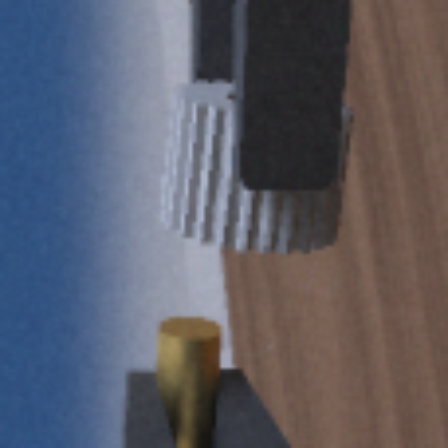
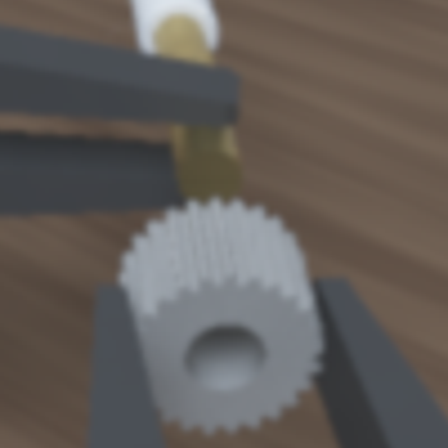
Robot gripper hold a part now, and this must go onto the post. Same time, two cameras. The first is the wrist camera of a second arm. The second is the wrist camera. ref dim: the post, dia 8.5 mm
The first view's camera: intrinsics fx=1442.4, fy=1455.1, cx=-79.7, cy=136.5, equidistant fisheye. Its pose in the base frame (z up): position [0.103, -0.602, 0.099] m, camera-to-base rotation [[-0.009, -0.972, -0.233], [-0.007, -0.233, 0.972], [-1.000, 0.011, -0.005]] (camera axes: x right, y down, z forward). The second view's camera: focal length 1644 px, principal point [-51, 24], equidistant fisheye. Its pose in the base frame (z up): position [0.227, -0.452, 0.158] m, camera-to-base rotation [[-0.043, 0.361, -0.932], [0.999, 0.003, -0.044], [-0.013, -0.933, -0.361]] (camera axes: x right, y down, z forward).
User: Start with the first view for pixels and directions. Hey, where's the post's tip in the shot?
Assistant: [190, 327]
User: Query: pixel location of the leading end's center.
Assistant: [248, 226]
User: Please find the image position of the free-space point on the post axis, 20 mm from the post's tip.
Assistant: [198, 179]
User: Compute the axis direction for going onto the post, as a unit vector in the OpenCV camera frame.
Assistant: [0.00, 0.97, 0.23]
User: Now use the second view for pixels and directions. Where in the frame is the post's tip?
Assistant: [210, 179]
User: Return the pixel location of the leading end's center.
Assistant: [211, 278]
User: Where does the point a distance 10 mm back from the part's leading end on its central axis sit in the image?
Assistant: [219, 324]
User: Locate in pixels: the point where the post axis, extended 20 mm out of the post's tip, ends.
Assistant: [227, 255]
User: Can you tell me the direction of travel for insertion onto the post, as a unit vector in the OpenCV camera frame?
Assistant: [0.04, -0.37, 0.93]
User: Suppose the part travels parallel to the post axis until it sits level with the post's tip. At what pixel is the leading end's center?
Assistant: [201, 224]
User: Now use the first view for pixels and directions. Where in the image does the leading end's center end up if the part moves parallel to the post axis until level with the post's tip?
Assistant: [241, 329]
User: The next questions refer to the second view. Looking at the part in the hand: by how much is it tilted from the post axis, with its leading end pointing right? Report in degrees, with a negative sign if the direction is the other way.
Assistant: 1
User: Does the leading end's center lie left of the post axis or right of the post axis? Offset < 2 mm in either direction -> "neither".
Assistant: Left
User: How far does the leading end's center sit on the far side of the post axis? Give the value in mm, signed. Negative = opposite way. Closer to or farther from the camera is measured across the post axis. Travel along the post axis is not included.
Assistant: 6.3
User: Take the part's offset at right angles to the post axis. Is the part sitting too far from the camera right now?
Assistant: Yes
